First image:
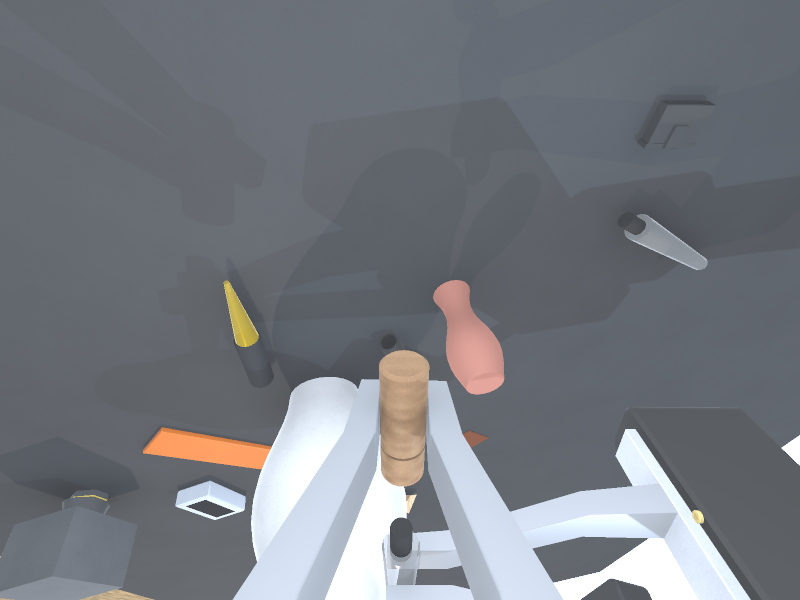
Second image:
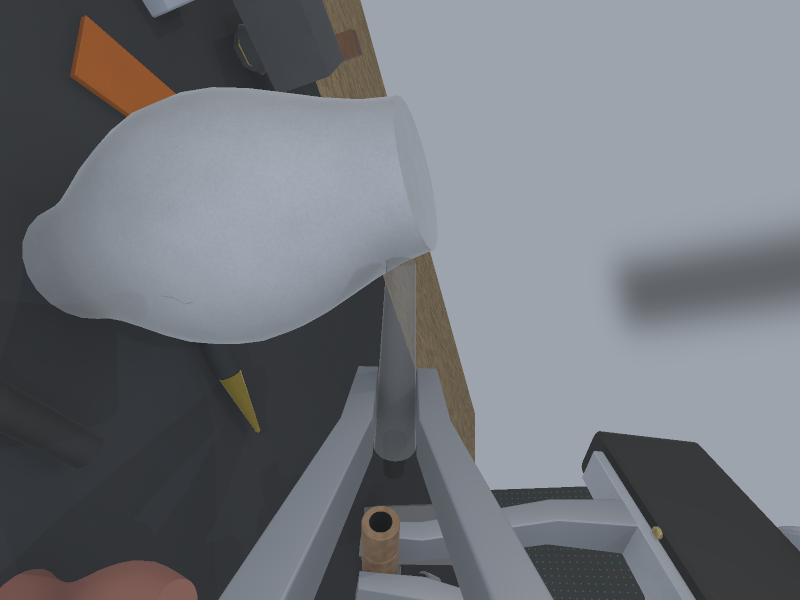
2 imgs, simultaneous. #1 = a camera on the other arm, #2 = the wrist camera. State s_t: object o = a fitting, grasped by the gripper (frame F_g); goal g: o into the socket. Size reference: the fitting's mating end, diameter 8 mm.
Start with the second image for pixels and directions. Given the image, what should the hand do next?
Shift the fitting 4.2 mm to the left. Then guide it straight in.
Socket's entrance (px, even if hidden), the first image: (402, 468)
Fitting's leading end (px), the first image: (401, 527)
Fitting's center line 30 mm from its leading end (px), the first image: (400, 574)
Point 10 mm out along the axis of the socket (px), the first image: (402, 488)
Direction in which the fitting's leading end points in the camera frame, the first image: [0.01, -0.88, -0.48]
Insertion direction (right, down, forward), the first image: [0.01, -0.88, -0.48]
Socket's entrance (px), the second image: (380, 521)
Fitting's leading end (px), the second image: (394, 470)
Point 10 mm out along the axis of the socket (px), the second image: (381, 502)
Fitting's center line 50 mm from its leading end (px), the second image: (398, 342)
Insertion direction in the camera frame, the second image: [-0.03, 0.92, 0.40]
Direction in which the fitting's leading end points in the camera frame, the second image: [-0.03, 0.92, 0.40]
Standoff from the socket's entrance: 25.4 mm
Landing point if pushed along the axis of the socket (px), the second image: (392, 521)
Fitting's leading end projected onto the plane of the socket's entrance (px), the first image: (402, 479)
